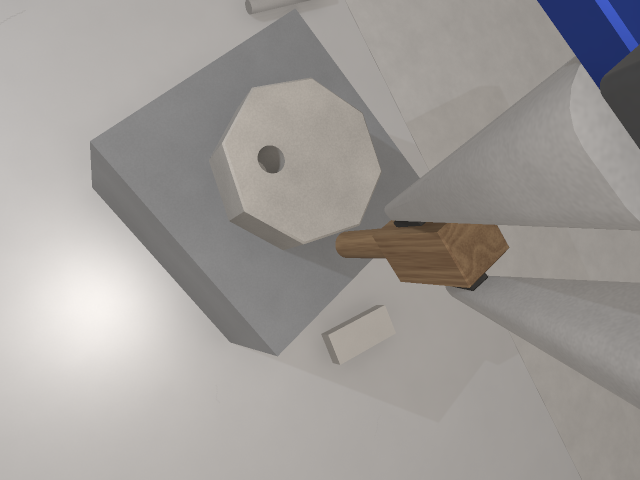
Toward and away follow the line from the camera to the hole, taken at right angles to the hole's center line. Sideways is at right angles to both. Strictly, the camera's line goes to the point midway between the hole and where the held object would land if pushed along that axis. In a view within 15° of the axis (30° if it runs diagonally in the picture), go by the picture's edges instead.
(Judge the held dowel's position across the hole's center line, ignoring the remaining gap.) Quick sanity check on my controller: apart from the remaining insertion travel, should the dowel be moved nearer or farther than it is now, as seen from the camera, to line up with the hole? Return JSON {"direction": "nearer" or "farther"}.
{"direction": "nearer"}
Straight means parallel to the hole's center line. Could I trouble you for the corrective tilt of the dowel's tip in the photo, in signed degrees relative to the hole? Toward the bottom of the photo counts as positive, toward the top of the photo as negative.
+5°
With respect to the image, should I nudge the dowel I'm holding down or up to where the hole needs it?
up
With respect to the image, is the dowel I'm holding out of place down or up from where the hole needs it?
down
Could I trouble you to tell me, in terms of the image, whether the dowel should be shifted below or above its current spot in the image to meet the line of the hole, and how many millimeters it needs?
Above, 45.7 mm
